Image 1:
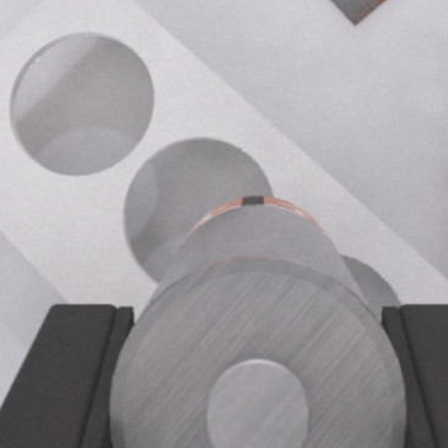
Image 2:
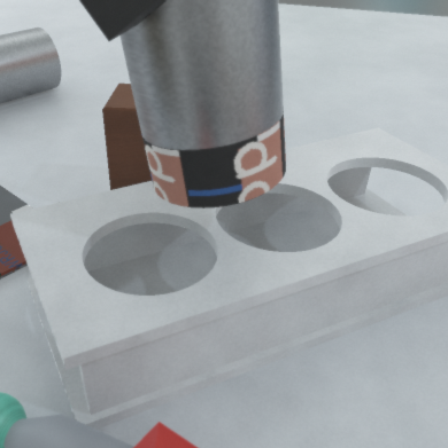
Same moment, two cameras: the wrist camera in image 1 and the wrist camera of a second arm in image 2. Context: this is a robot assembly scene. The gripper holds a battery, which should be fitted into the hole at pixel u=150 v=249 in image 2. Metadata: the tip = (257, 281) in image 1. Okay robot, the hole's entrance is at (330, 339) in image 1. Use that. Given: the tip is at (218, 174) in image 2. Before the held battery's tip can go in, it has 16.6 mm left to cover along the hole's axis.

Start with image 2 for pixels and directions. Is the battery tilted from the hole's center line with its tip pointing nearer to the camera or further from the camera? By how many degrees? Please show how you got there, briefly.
If it were straight, the battery would be seen about 61° from end-on
It's seen about 63° from end-on
Its rear end leans 63 - 61 = 2° further from the camera, so its tip points nearer to the camera
Answer: nearer, 2 degrees
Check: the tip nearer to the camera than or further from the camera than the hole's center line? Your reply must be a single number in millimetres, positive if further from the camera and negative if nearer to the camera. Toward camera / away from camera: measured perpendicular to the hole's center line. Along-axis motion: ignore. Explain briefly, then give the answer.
Tip at (218, 174), hole at (150, 249)
Gap along the axis ≈ 16.6 mm
Pushed straight in, it lands at (215, 229)
Its miss has a component of 20.6 px further from the camera
Scale that way ≈ 2.24 px/mm
Offset = 20.6 / 2.24 = 9.2 mm
Answer: 9.2
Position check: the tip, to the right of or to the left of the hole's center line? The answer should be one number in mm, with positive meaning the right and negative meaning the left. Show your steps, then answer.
Tip at (218, 174), hole at (150, 249)
Gap along the axis ≈ 16.6 mm
Pushed straight in, it lands at (215, 229)
Its miss has a component of 65.5 px to the right
Scale that way ≈ 3.8 px/mm
Offset = 65.5 / 3.8 = 17.2 mm
Answer: 17.2
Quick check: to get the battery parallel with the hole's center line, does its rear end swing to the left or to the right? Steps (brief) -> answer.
Tip at (218, 174)
30 mm back along its center line: (201, 49)
If it were straight, that would be at (224, 49)
The difference has a component of 23.0 px to the left
At about 4.7 px/mm, that's 23.0 / 4.7 = 4.9 mm
Its rear end leans asin(4.9 / 30) = 9° that way, so its tip points to the right
Answer: right
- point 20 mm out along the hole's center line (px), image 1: (338, 353)
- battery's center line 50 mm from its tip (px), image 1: (257, 375)
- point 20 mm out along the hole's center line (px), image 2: (146, 181)
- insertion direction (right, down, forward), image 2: [0.02, 0.77, 0.63]
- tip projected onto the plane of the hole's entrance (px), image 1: (259, 277)
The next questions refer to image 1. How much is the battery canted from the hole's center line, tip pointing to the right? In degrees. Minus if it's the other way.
-1
